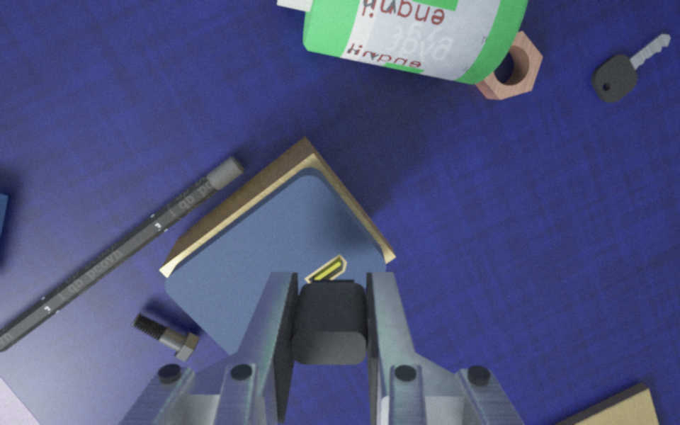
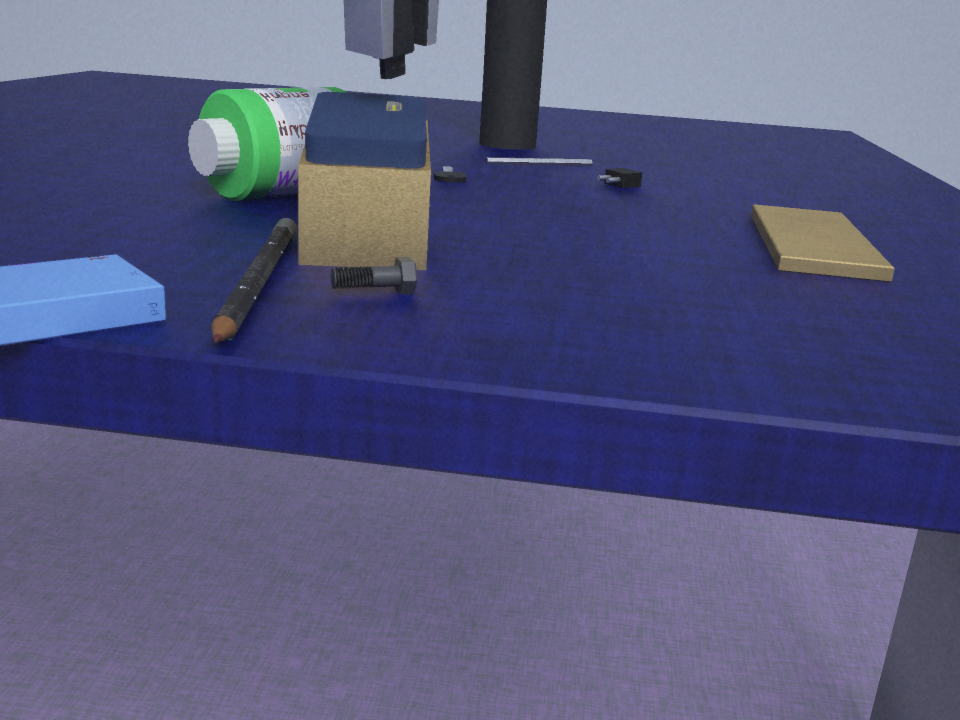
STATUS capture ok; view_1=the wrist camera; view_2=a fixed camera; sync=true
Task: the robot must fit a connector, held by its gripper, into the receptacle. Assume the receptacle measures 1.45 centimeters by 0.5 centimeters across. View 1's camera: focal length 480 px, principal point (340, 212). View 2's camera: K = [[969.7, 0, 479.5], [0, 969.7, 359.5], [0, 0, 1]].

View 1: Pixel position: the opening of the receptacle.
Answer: (327, 272)
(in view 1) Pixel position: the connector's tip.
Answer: (333, 285)
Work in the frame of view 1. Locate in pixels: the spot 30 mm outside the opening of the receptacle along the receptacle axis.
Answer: (328, 318)
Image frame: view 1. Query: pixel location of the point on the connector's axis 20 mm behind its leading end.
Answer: (331, 313)
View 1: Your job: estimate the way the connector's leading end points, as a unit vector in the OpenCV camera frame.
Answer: [0.02, -0.27, 0.96]
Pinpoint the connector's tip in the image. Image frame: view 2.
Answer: (394, 76)
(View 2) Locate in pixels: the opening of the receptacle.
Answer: (394, 106)
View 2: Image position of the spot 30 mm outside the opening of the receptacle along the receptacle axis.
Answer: (396, 34)
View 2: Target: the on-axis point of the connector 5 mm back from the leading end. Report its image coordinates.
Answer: (394, 64)
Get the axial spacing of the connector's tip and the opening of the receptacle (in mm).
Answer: 12
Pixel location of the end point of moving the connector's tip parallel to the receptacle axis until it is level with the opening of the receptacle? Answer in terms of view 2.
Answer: (393, 104)
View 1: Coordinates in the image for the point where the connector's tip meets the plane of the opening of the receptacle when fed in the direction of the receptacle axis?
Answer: (332, 268)
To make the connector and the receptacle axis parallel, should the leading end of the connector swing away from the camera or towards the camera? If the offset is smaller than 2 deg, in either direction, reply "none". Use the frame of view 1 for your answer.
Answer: towards
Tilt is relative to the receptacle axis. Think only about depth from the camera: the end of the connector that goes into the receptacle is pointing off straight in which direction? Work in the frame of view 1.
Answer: Away from the camera
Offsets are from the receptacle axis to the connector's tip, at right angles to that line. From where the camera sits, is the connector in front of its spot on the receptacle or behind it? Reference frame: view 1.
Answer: in front
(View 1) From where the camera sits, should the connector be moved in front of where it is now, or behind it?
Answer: behind
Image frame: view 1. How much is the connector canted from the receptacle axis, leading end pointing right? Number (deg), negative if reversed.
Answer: 3.1
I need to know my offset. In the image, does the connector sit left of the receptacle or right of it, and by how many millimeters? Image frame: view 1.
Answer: Right of it, 2 mm
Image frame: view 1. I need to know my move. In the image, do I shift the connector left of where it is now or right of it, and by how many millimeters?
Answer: Left of it, 2 mm
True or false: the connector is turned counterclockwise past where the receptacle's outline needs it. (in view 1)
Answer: False
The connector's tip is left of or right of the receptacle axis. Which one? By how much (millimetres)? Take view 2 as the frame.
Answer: 0 mm
